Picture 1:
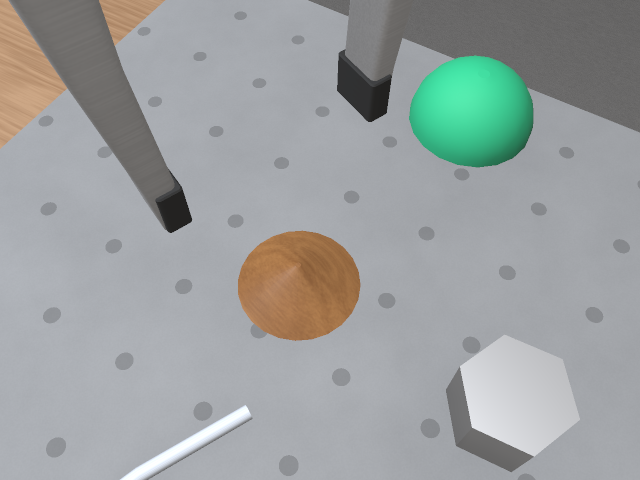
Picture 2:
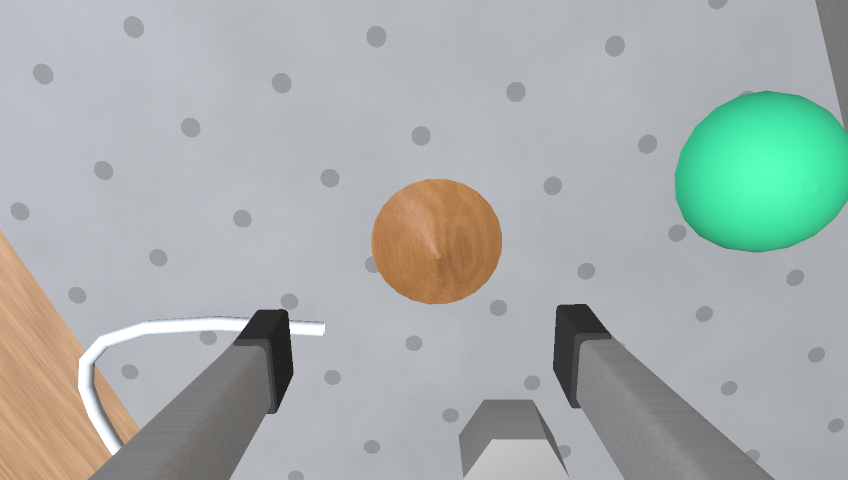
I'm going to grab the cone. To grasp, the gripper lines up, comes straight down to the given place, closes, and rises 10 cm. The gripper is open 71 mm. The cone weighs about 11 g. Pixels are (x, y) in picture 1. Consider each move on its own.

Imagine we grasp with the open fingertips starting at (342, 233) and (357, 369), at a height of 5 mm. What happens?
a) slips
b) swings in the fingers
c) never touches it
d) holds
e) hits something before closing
a

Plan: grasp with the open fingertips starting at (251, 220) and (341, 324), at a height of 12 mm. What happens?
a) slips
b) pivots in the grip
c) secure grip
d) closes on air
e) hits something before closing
a

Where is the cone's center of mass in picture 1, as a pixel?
(298, 278)
